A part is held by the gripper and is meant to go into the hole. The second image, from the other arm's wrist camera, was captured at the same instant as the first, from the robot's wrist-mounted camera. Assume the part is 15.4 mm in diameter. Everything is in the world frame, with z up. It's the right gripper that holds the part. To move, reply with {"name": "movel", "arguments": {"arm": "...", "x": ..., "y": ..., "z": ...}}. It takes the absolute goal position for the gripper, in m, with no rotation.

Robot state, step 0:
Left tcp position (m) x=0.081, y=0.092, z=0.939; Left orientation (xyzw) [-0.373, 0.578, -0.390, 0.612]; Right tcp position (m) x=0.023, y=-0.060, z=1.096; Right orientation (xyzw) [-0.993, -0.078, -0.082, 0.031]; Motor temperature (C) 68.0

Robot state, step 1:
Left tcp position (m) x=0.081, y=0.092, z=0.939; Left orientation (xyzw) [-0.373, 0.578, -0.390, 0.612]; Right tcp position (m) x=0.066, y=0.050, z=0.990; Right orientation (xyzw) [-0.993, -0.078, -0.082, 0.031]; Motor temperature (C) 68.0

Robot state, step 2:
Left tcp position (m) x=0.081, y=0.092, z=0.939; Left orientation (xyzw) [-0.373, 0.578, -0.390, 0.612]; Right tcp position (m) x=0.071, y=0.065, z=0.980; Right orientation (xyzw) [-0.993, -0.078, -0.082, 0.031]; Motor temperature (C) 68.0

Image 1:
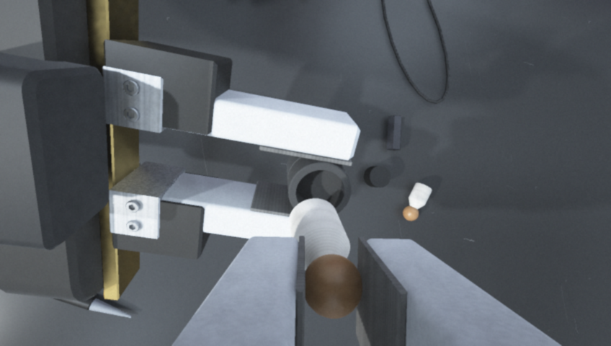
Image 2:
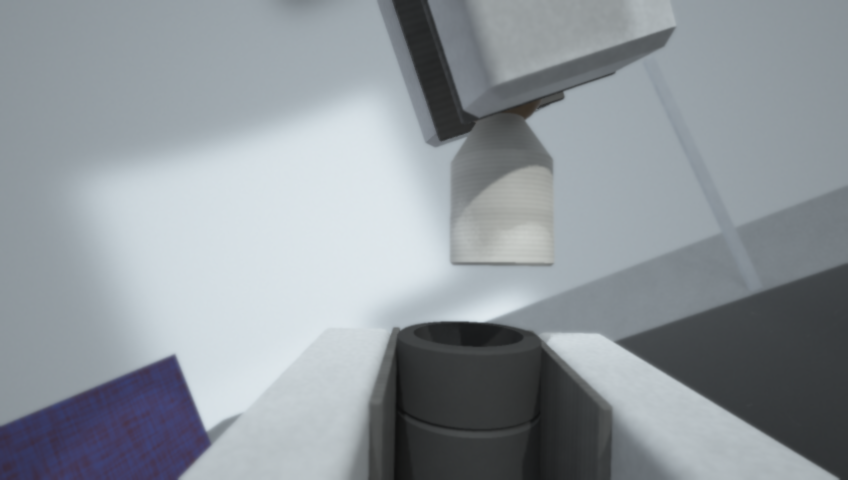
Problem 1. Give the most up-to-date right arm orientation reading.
[-0.993, -0.078, -0.082, 0.031]

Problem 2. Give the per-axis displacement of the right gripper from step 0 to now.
x=0.048, y=0.125, z=-0.116
